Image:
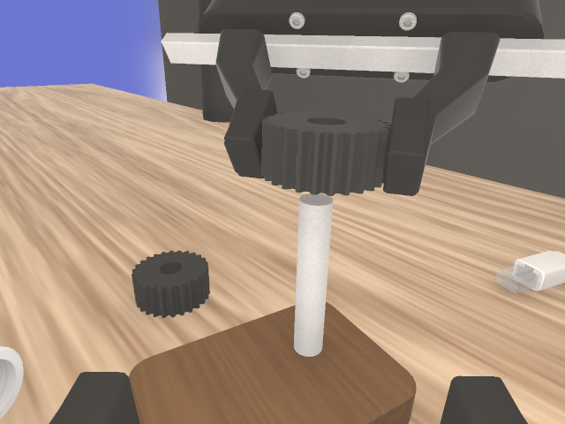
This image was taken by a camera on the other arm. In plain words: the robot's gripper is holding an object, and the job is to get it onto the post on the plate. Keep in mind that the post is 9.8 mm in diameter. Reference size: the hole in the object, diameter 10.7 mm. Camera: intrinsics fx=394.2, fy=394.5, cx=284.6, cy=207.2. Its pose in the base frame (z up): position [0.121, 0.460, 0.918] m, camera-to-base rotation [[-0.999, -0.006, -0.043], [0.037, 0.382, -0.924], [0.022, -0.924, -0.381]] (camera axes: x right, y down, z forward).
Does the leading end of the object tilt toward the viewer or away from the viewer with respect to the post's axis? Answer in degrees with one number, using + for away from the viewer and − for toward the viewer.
-1

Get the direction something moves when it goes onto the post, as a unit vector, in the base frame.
[0.00, 0.00, -1.00]

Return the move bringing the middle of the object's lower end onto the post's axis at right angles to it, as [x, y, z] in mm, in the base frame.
[1.0, -3.1, 0.0]

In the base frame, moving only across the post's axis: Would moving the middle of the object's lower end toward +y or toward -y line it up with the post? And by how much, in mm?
-y, 3.1 mm

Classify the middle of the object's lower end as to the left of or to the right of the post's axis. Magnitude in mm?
Right, 1.4 mm

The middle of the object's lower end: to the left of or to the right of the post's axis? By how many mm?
Right, 1.4 mm

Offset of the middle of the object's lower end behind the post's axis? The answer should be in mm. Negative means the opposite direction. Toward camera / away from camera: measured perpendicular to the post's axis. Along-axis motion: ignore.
-2.9

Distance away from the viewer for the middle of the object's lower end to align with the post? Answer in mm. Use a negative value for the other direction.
2.9
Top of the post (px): [316, 199]
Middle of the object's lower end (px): [322, 174]
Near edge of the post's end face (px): [315, 205]
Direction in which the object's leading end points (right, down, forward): [-0.03, 0.93, 0.37]
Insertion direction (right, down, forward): [-0.02, 0.92, 0.38]
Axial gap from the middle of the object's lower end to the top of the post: 8.4 mm
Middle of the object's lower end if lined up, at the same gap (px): [317, 171]
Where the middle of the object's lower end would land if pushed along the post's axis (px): [320, 203]
